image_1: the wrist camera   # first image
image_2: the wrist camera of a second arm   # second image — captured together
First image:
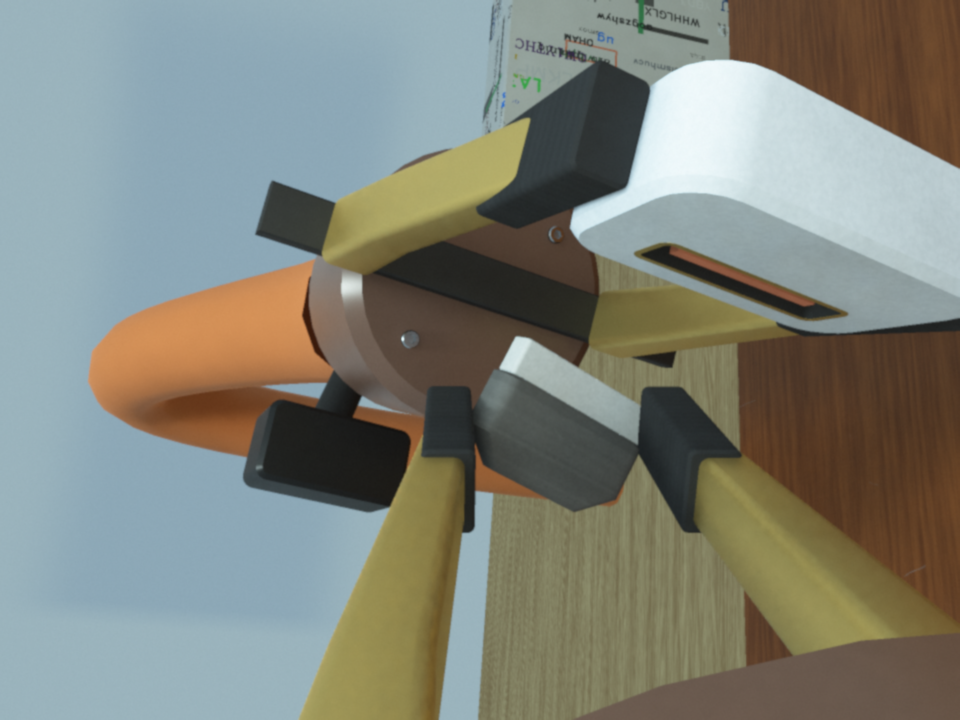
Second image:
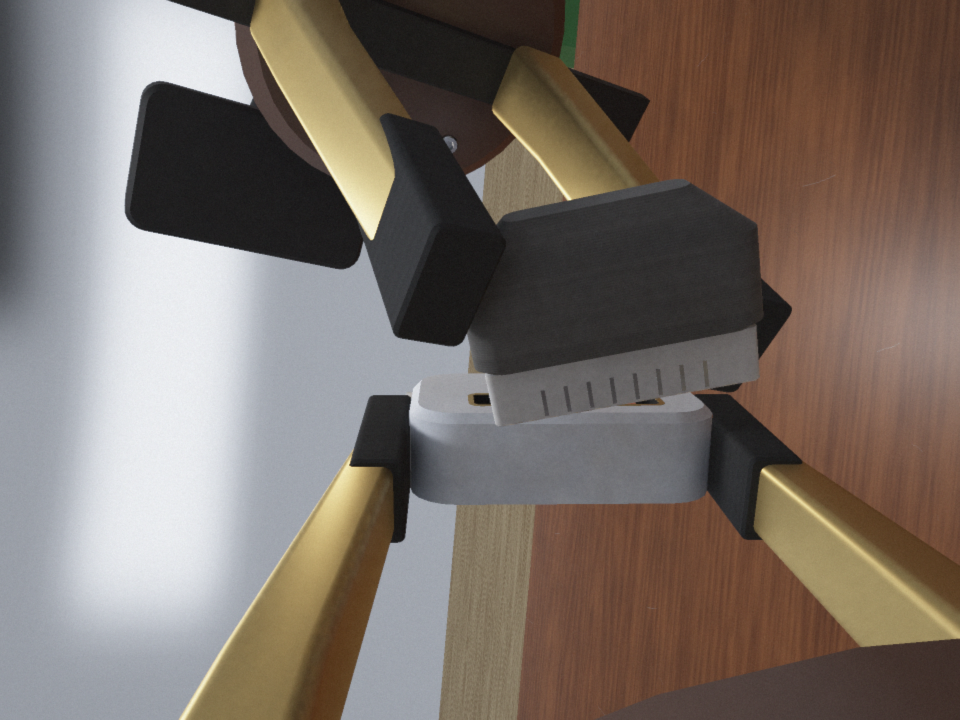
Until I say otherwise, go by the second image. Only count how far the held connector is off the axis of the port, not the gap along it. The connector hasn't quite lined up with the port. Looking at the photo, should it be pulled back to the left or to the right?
It should be pulled back to the left.

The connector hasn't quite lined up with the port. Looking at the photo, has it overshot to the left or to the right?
It has overshot to the right.

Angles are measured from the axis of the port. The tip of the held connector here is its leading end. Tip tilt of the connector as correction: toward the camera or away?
As correction, the tip should be tilted 12° toward the camera.

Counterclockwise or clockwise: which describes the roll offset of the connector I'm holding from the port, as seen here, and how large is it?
Clockwise, 3°.

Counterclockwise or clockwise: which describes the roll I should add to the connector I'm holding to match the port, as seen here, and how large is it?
Counterclockwise, 3°.

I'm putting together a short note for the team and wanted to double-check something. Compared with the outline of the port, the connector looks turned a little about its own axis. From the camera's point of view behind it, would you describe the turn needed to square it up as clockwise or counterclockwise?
Counterclockwise

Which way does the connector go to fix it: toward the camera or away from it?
Away from the camera, 40.4 mm.

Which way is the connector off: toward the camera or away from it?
Toward the camera, 40.4 mm.

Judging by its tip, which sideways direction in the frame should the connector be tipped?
Left

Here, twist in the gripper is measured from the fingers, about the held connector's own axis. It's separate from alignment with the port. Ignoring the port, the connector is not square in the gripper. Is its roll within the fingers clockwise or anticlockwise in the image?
Clockwise

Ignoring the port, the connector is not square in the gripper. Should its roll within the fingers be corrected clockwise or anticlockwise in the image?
Anticlockwise

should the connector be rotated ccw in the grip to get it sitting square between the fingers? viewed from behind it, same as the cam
yes
